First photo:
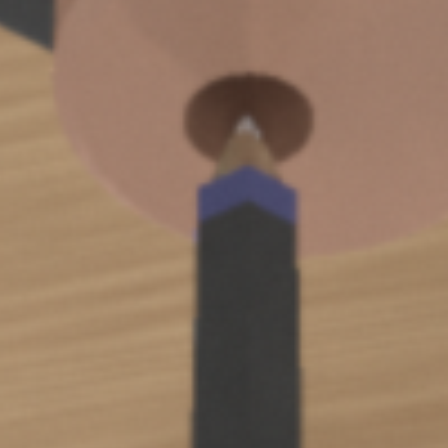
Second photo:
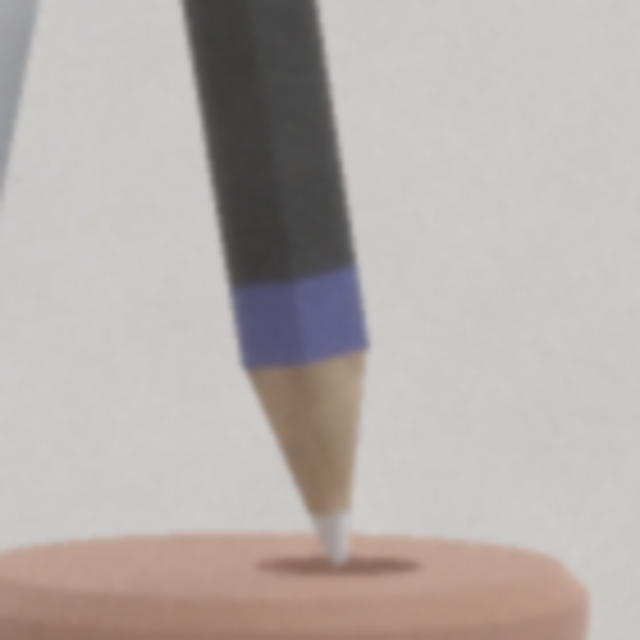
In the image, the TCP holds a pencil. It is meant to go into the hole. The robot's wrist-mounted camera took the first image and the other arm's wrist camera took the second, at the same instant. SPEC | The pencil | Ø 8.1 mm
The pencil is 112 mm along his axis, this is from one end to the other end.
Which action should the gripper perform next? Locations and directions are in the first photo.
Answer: Tilt the pencil's rear end 11.4° further from the camera, pivoting on its leading end. Then guide it straight in.
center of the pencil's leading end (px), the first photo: (246, 123)
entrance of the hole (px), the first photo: (248, 121)
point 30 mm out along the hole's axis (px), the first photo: (250, 431)
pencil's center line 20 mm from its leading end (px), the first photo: (246, 280)
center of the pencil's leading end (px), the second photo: (337, 562)
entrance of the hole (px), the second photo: (337, 565)
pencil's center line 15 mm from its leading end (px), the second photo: (295, 292)
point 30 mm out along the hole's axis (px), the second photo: (341, 2)
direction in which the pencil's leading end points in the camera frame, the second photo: [0.16, 0.92, 0.36]
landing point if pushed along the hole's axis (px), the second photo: (337, 566)
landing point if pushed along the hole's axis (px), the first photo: (246, 121)
